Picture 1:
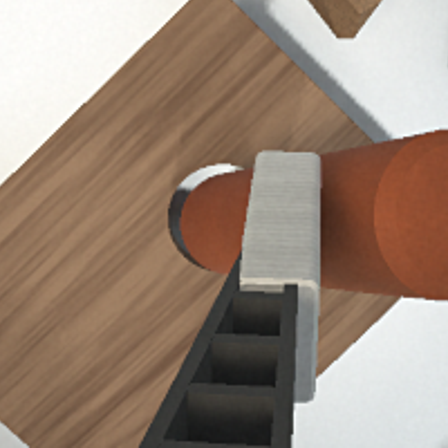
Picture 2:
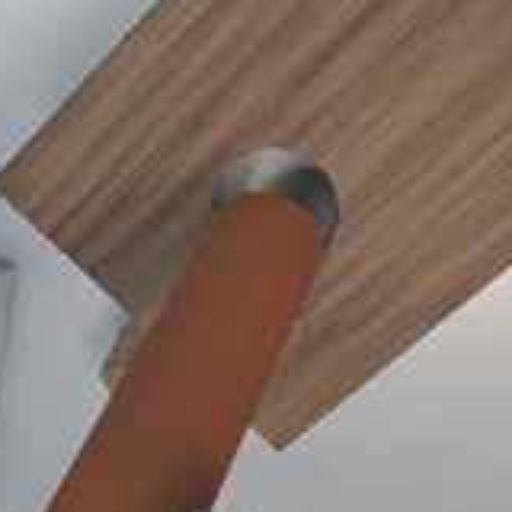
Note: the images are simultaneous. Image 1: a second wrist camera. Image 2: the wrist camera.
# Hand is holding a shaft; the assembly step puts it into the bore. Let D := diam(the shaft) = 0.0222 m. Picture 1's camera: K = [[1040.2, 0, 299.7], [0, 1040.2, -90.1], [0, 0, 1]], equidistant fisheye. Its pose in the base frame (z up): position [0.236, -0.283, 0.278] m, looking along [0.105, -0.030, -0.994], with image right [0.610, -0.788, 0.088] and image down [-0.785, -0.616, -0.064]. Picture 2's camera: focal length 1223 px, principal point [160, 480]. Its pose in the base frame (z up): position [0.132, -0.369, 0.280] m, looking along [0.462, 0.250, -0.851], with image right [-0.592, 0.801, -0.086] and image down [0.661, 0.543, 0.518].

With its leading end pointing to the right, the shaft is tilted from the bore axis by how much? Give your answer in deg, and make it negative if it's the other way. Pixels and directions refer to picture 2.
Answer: +15
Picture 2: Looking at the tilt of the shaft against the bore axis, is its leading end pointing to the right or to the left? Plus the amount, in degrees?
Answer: 15° right
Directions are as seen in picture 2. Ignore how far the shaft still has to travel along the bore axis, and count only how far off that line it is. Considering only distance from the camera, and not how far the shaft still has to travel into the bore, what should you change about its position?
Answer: Move it closer to the camera
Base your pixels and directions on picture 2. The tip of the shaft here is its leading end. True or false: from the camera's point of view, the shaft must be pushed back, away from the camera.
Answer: False
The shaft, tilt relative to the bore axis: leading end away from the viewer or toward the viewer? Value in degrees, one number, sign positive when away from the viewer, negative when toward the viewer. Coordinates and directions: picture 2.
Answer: -14
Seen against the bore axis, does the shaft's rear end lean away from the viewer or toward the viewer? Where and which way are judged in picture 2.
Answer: Away
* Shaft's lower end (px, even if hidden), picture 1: [228, 223]
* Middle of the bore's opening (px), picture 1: [223, 219]
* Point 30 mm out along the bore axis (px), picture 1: [226, 253]
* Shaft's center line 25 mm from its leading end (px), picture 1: [264, 222]
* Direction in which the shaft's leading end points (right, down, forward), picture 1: [-0.34, 0.29, 0.89]
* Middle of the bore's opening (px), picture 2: [273, 213]
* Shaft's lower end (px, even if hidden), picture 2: [269, 237]
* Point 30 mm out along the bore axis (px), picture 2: [272, 270]
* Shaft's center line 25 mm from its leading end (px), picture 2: [229, 314]
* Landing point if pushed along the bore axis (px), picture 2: [269, 219]
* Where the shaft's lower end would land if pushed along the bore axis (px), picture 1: [227, 213]
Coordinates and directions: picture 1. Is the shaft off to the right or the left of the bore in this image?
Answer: The right
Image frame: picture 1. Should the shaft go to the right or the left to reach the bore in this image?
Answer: The left
